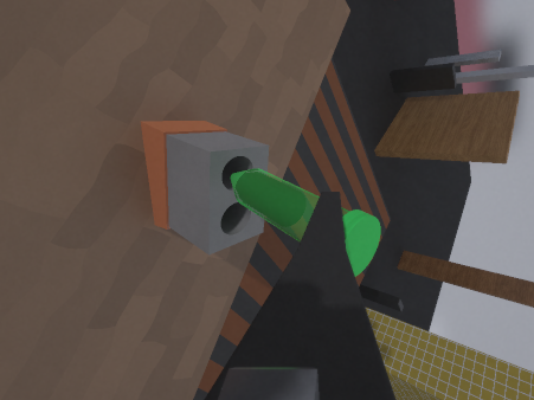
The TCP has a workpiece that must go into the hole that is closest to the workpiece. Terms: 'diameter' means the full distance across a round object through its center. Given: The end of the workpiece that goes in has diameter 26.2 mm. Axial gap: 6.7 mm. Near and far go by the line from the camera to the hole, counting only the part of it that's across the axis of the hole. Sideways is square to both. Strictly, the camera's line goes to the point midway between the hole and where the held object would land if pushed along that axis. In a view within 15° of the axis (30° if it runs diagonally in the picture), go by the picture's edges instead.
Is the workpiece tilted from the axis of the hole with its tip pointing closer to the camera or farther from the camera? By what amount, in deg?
6° farther
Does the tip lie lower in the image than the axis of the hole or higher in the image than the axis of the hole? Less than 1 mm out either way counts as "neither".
lower
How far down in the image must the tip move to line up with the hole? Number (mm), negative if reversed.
-3.4
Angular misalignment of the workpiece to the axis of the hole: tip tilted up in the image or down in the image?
up
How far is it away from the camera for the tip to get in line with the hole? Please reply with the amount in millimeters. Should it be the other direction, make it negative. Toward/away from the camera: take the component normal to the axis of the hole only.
7.0
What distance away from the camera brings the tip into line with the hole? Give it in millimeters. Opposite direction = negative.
7.0
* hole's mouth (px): (238, 173)
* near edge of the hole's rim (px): (224, 167)
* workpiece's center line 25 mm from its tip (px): (254, 188)
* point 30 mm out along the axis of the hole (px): (265, 185)
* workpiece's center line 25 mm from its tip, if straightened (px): (258, 187)
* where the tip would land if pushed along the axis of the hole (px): (228, 174)
